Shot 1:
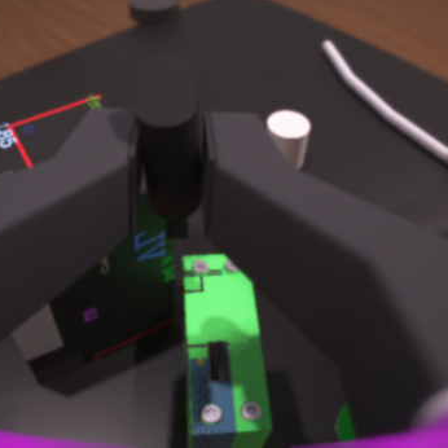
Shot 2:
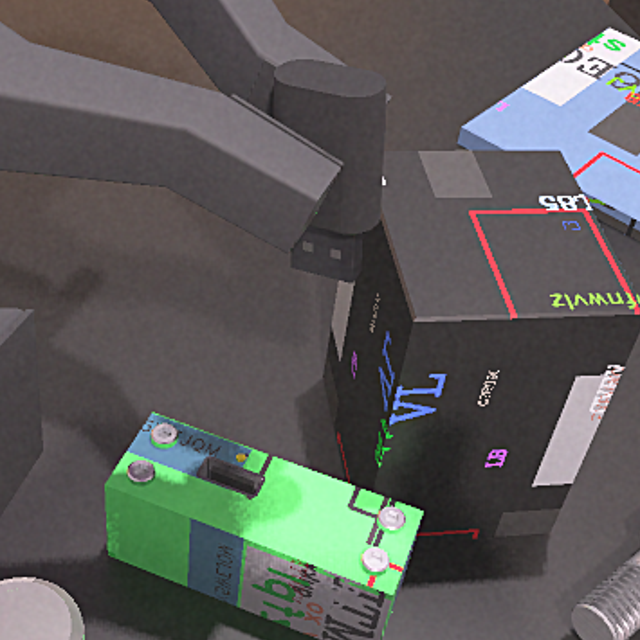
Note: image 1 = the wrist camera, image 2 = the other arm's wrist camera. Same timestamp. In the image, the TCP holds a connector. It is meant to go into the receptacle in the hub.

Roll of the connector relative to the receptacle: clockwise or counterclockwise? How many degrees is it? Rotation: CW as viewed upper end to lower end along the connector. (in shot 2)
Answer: clockwise, 3 deg
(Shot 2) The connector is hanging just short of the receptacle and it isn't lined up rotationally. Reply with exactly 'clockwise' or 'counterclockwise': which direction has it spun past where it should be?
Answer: clockwise
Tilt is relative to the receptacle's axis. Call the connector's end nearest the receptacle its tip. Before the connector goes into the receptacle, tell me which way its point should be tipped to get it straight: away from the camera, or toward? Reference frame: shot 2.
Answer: Away
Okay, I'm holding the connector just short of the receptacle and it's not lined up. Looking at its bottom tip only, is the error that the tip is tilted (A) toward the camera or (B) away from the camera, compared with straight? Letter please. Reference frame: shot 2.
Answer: A
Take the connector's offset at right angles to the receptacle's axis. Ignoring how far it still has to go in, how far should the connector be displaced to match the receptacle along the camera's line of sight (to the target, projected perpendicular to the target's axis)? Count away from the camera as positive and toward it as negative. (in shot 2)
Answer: -8 mm
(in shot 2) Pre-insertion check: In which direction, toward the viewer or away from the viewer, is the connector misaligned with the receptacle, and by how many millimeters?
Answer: Away from the viewer, 8 mm
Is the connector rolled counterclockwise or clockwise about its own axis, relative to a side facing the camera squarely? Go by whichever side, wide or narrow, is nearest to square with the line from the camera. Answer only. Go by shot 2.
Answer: clockwise
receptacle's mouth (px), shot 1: [218, 361]
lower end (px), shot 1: [178, 216]
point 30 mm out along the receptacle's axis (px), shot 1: [227, 308]
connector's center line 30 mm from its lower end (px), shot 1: [169, 120]
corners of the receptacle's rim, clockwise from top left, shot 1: [209, 343], [225, 342], [229, 379], [211, 380]
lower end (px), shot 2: [326, 269]
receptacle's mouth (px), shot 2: [230, 476]
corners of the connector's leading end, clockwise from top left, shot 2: [300, 255], [361, 271], [352, 284], [290, 268]
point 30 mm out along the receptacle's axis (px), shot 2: [239, 379]
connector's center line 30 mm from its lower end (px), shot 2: [328, 120]
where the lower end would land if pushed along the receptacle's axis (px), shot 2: [298, 453]
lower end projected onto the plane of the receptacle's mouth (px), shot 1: [177, 331]
